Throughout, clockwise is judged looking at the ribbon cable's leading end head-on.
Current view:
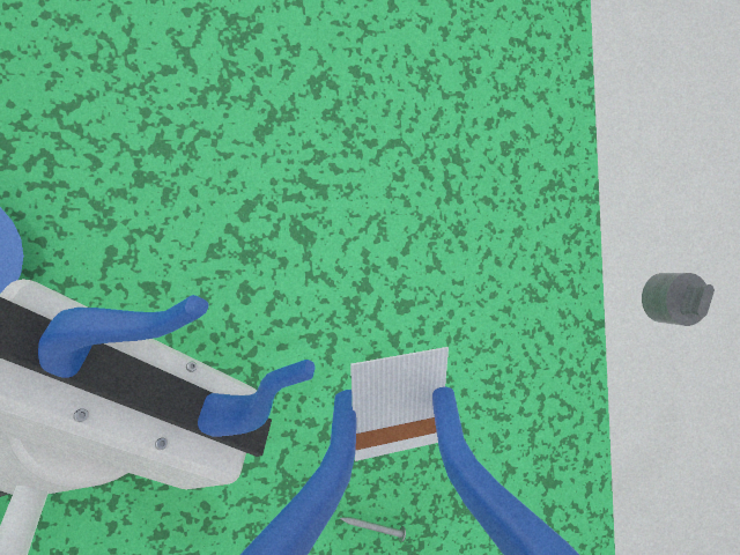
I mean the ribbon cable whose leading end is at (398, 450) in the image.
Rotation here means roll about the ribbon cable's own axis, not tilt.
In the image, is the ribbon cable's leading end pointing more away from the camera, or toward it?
away
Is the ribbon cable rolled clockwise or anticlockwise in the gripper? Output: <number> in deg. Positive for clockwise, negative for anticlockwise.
15
